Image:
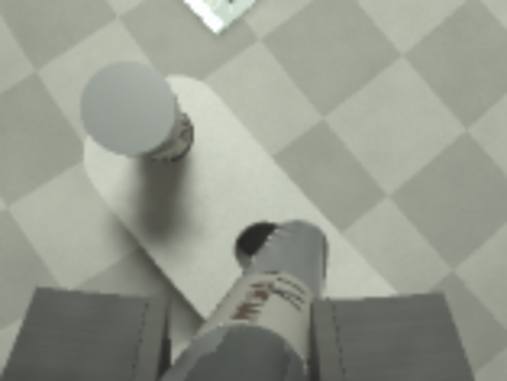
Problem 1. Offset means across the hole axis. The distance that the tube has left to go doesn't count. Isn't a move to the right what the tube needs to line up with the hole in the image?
No

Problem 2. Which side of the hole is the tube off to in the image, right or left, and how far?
Right, 5.7 mm

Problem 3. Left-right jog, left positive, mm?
5.7 mm

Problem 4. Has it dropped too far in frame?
No

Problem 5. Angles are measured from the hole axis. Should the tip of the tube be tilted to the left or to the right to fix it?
The tip should be tilted to the left.

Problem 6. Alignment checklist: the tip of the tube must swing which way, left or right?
left

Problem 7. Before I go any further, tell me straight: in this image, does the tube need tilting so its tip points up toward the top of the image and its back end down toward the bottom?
No

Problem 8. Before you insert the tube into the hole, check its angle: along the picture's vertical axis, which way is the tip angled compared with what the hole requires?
Up

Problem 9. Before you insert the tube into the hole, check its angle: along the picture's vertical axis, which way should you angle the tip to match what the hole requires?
Down
